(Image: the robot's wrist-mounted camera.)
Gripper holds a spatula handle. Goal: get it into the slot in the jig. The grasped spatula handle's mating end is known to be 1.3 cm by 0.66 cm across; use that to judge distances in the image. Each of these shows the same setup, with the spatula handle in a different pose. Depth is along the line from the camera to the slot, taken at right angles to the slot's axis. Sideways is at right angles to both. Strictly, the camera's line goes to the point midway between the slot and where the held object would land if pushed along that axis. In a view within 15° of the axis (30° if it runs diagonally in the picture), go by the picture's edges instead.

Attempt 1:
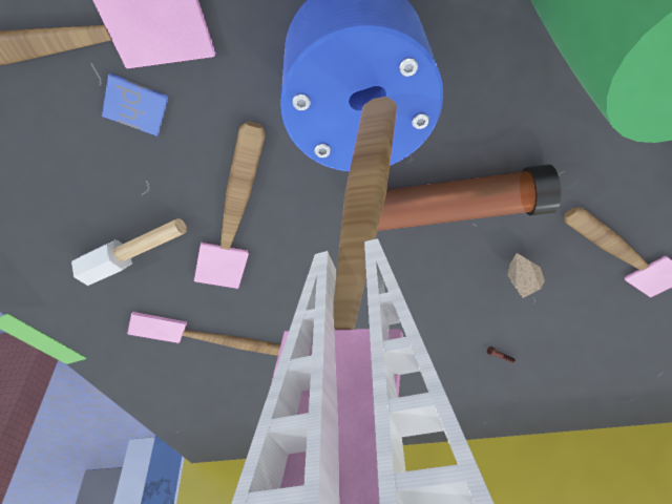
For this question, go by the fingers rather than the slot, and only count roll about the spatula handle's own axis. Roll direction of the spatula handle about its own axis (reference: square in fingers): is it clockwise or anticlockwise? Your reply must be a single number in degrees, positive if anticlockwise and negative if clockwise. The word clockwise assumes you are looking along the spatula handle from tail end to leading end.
0

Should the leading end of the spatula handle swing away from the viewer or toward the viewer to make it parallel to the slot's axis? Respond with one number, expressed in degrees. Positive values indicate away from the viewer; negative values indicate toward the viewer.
1

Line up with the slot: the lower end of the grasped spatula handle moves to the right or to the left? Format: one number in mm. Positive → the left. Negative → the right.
4.5
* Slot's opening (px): x=367, y=98
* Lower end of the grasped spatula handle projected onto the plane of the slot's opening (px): x=379, y=96
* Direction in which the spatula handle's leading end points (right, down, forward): [0.16, -0.79, 0.59]

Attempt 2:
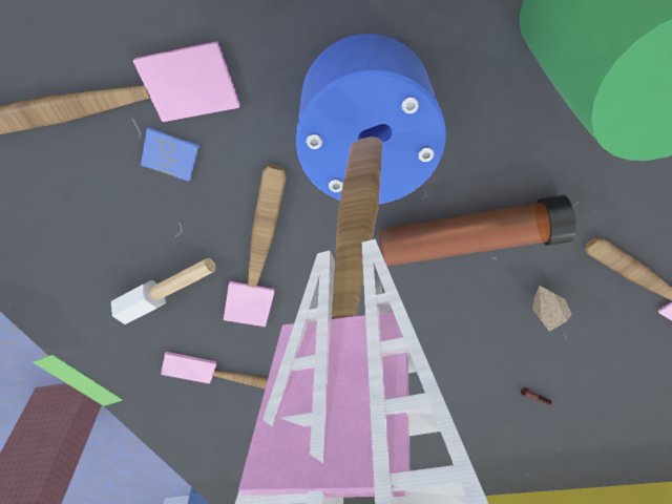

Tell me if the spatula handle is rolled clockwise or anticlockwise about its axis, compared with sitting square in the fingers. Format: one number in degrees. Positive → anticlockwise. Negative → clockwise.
-2

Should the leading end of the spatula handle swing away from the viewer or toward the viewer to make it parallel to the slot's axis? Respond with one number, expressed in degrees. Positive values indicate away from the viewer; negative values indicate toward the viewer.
-4

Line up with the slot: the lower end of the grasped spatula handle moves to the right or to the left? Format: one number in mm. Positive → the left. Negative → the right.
-3.4

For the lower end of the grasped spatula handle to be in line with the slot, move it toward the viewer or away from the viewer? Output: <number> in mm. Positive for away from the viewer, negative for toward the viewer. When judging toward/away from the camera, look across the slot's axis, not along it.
1.3
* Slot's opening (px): x=374, y=135
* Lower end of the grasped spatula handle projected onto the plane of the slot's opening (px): x=366, y=134
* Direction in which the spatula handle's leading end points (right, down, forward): [0.11, -0.63, 0.77]

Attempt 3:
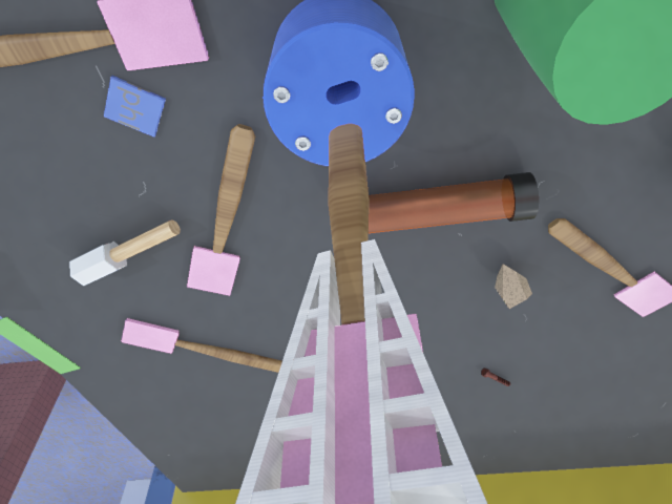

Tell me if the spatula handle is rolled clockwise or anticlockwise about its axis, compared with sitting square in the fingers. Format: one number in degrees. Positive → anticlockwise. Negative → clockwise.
-5

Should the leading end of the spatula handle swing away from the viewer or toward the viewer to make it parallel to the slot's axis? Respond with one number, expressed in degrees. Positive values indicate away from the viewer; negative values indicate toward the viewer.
0

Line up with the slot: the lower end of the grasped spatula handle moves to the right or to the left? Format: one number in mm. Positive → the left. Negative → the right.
0.2

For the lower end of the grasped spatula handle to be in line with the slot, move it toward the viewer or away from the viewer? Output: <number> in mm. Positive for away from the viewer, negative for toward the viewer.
-7.1
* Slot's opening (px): x=343, y=92
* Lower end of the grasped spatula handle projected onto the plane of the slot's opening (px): x=344, y=109
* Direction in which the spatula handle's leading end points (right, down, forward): [-0.01, -0.69, 0.72]

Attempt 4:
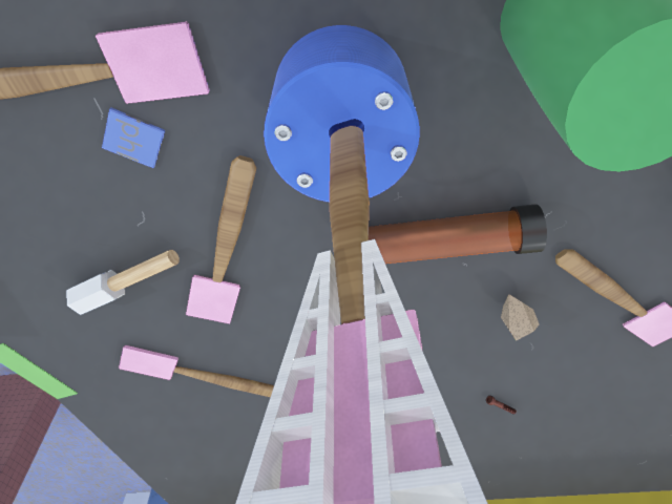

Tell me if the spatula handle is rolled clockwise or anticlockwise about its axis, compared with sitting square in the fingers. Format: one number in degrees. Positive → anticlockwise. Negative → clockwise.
0

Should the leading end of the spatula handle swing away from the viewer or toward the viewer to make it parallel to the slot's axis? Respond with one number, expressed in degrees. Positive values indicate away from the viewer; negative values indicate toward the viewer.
0

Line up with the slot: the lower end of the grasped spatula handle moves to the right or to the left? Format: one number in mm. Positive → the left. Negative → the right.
0.0

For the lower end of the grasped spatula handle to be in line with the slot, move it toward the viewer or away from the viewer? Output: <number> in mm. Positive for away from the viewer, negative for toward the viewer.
0.0
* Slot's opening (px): x=346, y=130
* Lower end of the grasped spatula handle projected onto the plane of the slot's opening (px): x=346, y=130
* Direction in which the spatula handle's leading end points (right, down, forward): [0.00, -0.68, 0.74]

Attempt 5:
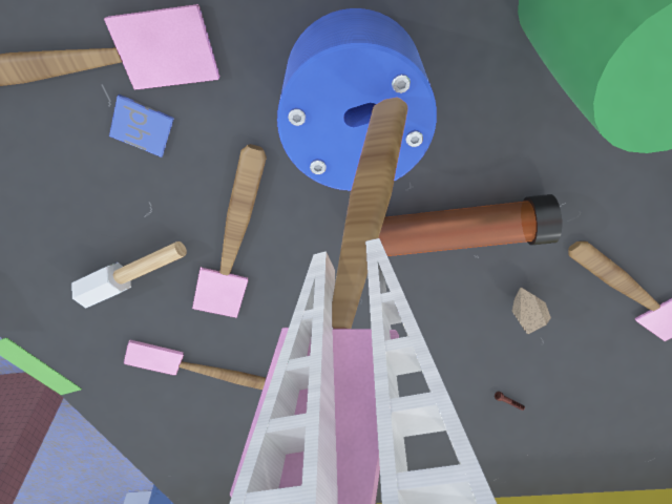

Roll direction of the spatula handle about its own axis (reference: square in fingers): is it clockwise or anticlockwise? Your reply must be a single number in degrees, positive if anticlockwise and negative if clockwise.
1

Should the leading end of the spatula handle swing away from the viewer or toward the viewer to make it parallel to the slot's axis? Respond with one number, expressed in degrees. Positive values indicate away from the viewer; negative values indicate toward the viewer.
8

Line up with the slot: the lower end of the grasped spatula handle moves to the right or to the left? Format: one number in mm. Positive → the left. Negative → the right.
11.6

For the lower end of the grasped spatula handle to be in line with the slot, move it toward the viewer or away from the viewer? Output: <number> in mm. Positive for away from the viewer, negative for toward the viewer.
4.5
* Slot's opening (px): x=361, y=115
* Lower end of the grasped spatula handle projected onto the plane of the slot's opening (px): x=390, y=98
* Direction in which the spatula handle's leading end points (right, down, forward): [0.21, -0.78, 0.59]

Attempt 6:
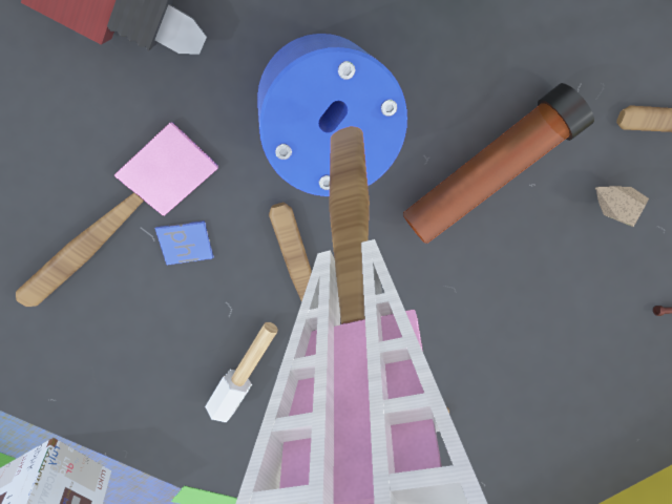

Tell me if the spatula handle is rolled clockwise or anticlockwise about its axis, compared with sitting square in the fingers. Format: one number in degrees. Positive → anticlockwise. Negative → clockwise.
0

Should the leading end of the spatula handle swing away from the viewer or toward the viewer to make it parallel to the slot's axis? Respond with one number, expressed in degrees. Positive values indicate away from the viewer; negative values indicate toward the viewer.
5

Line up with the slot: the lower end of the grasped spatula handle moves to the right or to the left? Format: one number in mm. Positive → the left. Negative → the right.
1.6

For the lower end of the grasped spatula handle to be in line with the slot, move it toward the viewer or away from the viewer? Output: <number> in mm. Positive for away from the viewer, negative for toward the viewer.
-4.2
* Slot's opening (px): x=333, y=116
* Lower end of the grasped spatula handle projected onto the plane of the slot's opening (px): x=341, y=123
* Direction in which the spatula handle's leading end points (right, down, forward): [0.00, -0.68, 0.74]

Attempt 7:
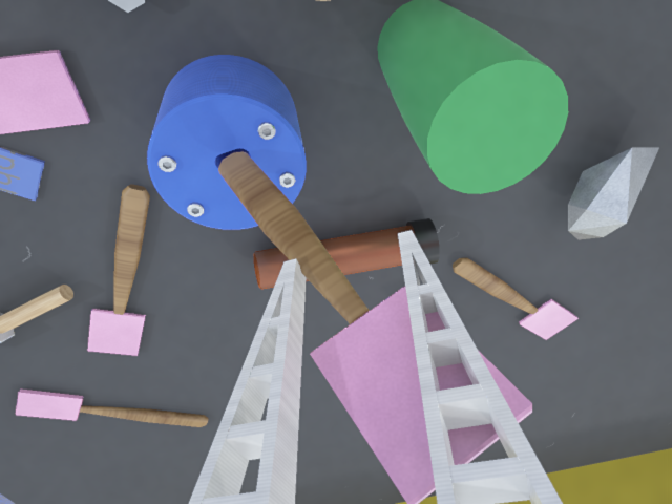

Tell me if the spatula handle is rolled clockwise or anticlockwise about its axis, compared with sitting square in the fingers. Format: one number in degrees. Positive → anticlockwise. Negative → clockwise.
-2

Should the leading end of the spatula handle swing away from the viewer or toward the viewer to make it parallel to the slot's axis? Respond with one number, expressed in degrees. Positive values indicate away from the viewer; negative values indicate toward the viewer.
-6

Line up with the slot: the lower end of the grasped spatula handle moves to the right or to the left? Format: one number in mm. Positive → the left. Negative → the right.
-0.9

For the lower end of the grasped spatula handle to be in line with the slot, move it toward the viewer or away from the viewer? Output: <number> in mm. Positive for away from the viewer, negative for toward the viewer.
2.0
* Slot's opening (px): x=233, y=160
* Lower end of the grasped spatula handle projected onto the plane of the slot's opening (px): x=230, y=155
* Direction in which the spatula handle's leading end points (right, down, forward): [-0.49, -0.55, 0.67]

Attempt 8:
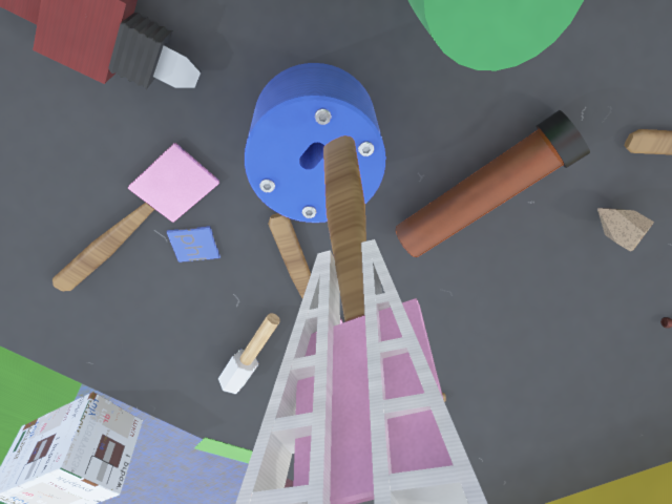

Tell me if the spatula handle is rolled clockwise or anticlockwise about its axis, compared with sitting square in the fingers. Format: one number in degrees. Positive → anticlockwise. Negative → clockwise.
6

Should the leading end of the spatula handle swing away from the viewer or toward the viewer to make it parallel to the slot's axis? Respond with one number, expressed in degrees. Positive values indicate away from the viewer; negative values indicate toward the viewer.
0

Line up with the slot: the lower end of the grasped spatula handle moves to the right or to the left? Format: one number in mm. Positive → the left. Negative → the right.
11.0

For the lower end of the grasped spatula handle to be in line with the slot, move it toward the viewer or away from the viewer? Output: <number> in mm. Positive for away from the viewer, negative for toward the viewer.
11.5
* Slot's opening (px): x=312, y=156
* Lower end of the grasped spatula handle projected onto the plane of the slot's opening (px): x=337, y=129
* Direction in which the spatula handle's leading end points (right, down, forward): [-0.04, -0.63, 0.77]
